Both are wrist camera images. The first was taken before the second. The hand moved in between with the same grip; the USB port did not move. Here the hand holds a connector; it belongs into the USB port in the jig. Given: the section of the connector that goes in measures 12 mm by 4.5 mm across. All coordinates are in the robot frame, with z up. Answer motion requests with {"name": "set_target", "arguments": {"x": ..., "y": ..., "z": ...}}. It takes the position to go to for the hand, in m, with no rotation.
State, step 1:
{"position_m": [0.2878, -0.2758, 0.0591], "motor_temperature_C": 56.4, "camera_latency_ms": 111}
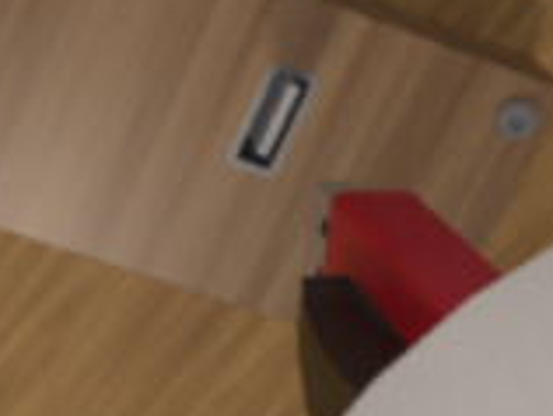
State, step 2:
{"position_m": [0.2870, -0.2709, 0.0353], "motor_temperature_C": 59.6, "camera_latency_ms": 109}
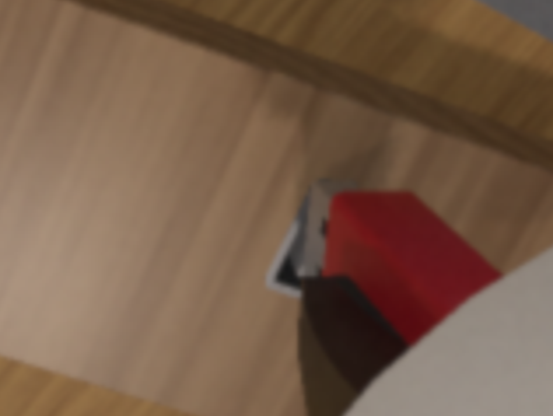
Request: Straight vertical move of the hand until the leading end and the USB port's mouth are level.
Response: {"name": "set_target", "arguments": {"x": 0.2870, "y": -0.2709, "z": 0.0337}}
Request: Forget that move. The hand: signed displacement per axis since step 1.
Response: [-0.0008, 0.0049, -0.0238]
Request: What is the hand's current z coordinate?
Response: 0.0353
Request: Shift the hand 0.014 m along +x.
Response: {"name": "set_target", "arguments": {"x": 0.3010, "y": -0.2709, "z": 0.0353}}
